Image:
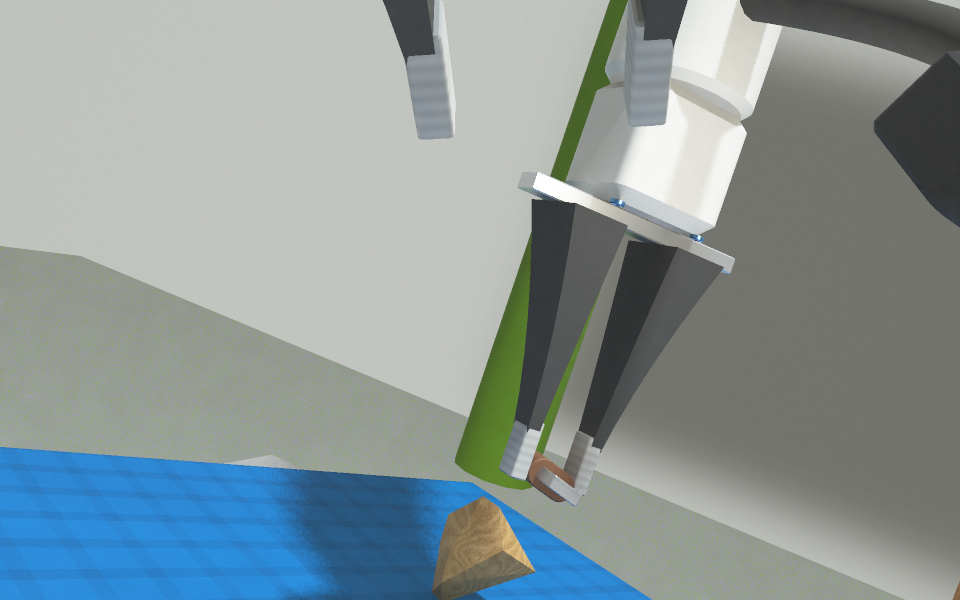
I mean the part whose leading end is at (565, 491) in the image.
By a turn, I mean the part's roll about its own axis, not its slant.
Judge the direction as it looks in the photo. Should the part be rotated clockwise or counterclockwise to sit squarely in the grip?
Counterclockwise
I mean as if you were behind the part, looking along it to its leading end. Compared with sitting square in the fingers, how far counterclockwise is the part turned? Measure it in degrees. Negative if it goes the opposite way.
18.1
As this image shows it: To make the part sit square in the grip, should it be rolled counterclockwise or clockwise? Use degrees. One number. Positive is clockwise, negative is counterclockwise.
-18.1
